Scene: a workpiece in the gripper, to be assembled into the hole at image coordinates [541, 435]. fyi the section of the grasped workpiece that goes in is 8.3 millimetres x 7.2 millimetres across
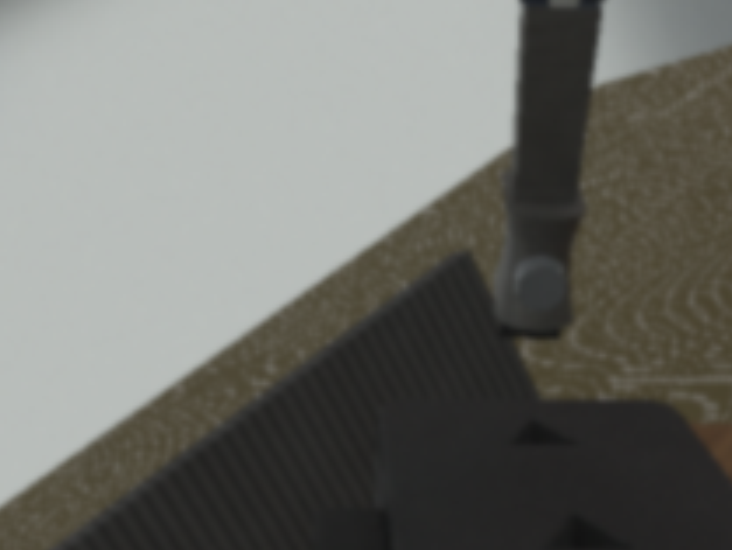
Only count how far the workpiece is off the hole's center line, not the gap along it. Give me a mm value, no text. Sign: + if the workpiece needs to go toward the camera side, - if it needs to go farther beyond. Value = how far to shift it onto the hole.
10.0

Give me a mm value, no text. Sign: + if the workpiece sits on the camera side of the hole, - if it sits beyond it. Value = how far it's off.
-10.0

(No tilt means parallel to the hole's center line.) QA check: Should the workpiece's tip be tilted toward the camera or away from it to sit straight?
The tip should be tilted 6° toward the camera.

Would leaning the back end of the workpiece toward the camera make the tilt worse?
Yes

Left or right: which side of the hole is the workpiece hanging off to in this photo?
left
